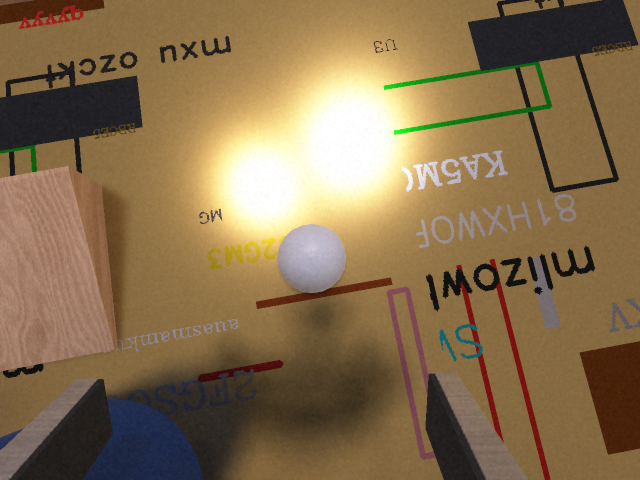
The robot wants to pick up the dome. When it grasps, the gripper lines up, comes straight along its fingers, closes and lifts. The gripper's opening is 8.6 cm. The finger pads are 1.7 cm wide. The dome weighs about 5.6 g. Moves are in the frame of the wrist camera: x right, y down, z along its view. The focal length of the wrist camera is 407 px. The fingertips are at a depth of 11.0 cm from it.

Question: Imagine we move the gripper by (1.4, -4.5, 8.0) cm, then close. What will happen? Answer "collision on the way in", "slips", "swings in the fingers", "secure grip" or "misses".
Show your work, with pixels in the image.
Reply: Open fingertips: (228, 239) and (412, 236)
Their height above the table: 0.6 cm
Way in: clear.
The fingers overlap it by 1.5 cm from their tips.
Width at the pads: 3.2 cm
Once gripped, the pads press on it about 15° from head-on.
Weight: about 5.6 g
Center of mass: (311, 256)
The pads can hold that.
Answer: secure grip

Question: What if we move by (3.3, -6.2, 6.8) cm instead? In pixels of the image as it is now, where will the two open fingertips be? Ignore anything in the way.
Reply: (265, 201) and (461, 198)

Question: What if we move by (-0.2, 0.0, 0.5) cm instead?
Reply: (112, 398) and (415, 393)
